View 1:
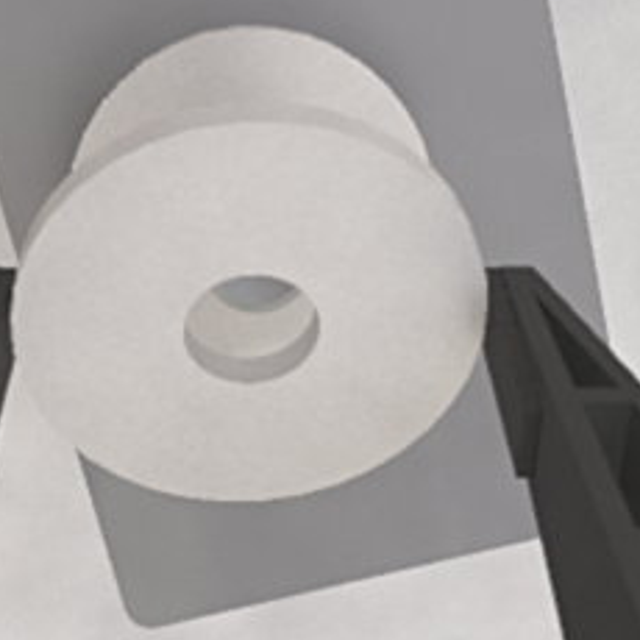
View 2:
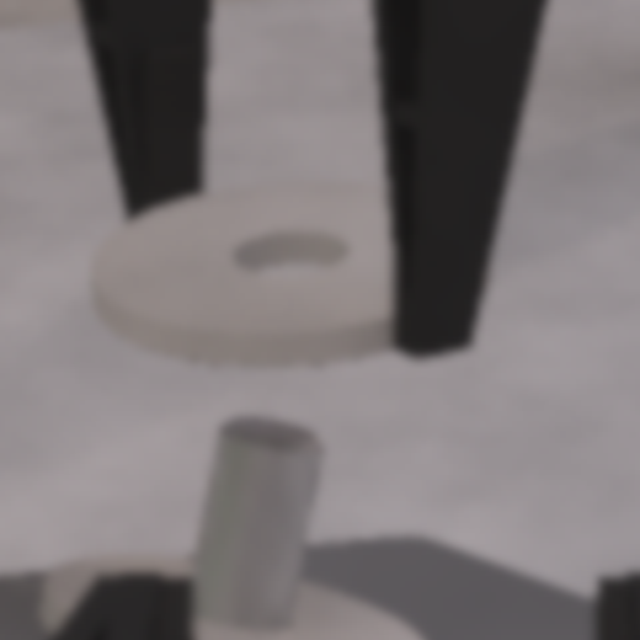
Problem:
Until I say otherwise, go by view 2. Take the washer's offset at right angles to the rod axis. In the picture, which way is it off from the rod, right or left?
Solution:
left

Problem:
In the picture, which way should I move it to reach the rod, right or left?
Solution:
right

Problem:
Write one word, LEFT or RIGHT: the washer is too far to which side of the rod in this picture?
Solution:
LEFT

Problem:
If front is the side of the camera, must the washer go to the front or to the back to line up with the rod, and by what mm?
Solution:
To the front, 1.1 mm.

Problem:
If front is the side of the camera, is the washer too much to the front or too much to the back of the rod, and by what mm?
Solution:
Too much to the back, 1.1 mm.

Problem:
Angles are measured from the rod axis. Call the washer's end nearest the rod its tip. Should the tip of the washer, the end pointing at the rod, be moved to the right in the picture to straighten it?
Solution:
No

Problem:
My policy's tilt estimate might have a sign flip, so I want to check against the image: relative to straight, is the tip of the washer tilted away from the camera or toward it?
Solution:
The tip is tilted away from the camera.
